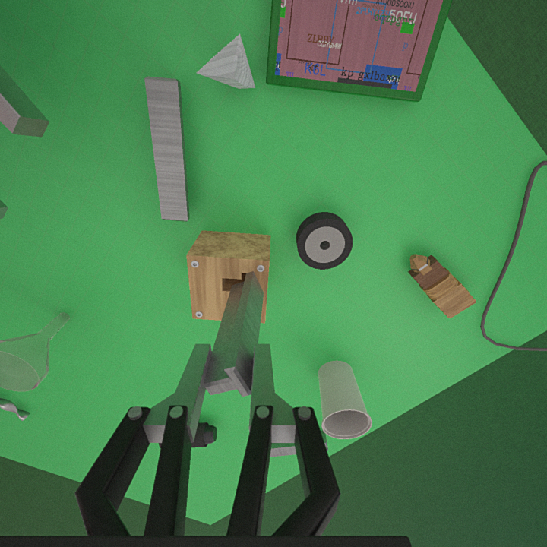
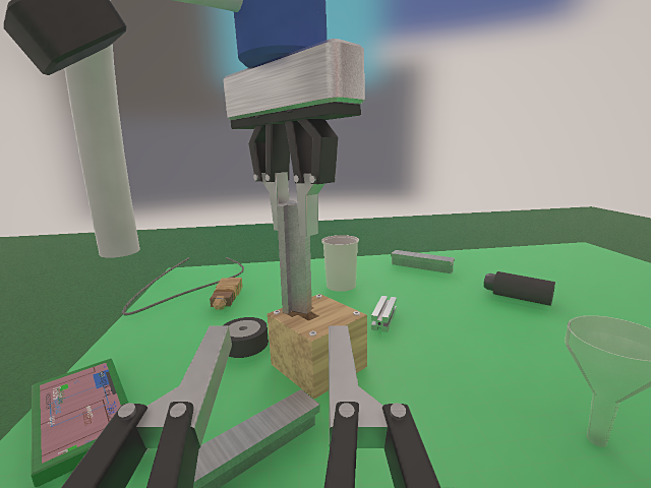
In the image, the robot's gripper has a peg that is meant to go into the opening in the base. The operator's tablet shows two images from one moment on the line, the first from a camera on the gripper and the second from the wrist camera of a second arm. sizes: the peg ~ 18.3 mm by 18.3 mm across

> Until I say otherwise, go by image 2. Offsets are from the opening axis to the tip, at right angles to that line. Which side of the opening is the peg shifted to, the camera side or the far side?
The far side, 4 mm.
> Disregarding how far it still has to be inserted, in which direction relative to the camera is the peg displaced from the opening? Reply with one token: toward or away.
away
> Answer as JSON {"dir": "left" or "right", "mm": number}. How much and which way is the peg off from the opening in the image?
{"dir": "left", "mm": 5}
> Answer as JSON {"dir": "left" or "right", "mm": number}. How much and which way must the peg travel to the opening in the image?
{"dir": "right", "mm": 5}
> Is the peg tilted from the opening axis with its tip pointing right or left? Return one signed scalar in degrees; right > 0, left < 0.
-1
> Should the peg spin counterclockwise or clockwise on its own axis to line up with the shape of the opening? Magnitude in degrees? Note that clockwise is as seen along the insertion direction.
Clockwise, 25°
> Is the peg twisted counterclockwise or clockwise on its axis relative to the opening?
Counterclockwise
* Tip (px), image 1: (246, 285)
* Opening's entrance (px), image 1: (237, 285)
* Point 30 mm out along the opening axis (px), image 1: (231, 312)
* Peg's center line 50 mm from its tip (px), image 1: (235, 335)
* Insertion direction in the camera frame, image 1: [0.02, -0.51, 0.86]
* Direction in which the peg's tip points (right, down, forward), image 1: [0.04, -0.51, 0.86]
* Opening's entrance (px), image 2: (305, 313)
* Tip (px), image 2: (299, 310)
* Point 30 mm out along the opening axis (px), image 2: (303, 276)
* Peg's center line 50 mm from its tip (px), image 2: (296, 248)
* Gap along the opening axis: 0 mm
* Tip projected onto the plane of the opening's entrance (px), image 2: (299, 311)
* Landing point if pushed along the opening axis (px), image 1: (246, 284)
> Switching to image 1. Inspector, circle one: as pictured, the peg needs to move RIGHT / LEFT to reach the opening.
Left
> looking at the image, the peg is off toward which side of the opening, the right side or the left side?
the right side
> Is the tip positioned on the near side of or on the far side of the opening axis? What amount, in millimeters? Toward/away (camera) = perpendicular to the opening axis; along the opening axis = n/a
Near side, 2 mm
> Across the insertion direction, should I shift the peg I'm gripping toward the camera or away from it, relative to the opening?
I should shift it away from the camera.
